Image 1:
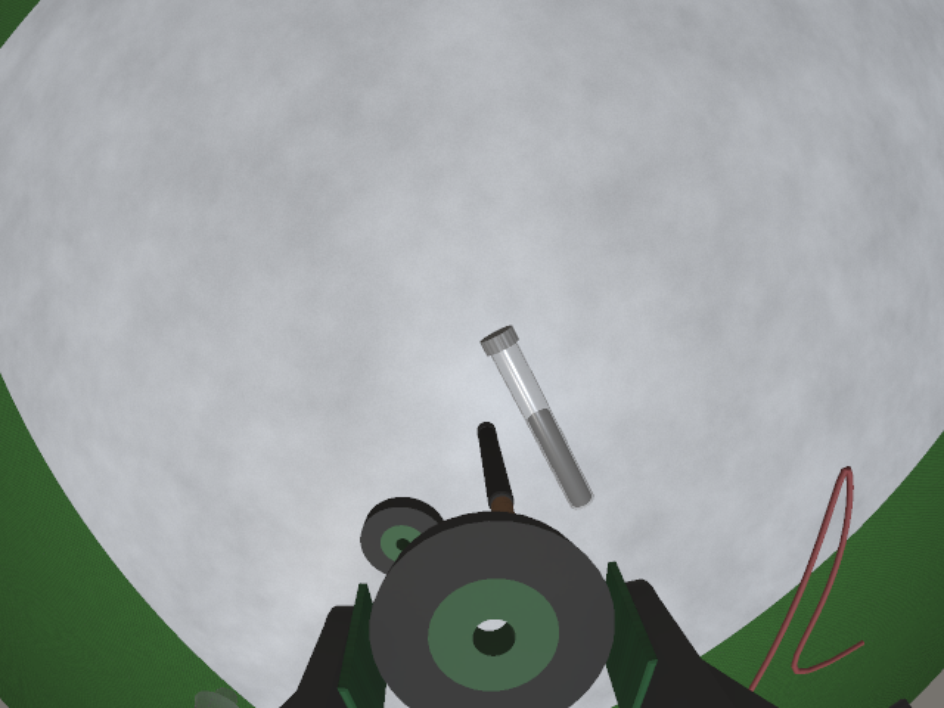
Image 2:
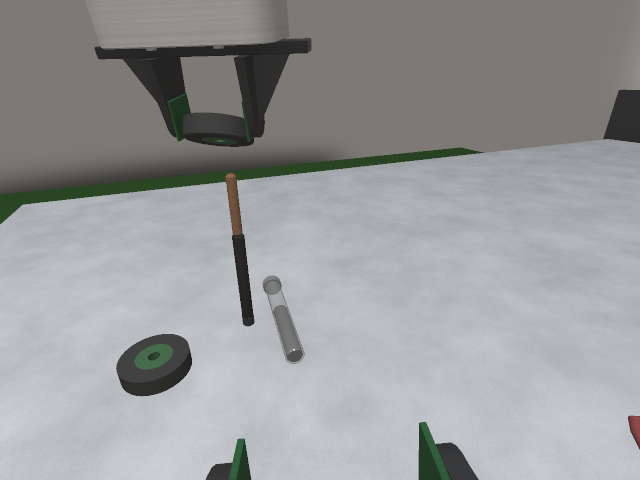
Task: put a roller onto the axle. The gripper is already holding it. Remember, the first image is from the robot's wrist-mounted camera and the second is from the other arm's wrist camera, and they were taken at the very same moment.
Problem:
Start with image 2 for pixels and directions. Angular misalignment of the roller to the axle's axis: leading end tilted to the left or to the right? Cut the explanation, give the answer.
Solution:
Left
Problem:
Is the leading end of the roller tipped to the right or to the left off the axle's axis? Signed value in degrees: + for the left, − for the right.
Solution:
+8
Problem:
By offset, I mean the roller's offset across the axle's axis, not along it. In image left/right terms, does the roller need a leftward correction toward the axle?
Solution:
No
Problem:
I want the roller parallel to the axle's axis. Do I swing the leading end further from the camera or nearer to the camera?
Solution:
Further
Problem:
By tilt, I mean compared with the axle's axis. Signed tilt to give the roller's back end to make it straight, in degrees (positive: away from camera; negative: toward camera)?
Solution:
-18°
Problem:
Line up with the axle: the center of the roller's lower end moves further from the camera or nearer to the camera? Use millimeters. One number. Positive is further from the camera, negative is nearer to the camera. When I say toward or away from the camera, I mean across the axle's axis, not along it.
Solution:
-9.2
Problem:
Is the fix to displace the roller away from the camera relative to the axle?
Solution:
No
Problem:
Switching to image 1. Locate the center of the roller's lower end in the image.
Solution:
(490, 614)
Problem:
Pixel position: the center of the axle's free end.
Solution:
(517, 582)
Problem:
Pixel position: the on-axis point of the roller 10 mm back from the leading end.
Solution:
(493, 634)
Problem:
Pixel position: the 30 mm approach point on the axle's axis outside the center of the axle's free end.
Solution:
(537, 677)
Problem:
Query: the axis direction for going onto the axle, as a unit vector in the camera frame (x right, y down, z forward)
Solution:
[-0.04, -0.14, 0.99]
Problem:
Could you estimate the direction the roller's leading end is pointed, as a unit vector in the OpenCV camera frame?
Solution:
[-0.02, 0.20, 0.98]
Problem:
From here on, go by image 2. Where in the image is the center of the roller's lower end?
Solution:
(219, 141)
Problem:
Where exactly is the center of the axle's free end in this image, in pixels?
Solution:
(230, 174)
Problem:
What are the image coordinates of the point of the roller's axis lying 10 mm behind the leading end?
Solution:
(219, 124)
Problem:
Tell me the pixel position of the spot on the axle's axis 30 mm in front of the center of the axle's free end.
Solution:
(224, 122)
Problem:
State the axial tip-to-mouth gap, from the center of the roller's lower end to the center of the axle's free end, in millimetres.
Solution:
18.4
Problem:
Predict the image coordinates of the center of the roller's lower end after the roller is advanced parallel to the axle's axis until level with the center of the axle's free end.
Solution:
(223, 171)
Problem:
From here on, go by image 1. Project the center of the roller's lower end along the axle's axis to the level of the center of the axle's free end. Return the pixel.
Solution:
(484, 561)
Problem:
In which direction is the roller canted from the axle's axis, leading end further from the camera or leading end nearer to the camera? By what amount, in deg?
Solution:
20° further
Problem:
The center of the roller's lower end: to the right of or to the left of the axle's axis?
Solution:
Left
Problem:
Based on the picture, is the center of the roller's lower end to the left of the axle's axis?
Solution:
Yes
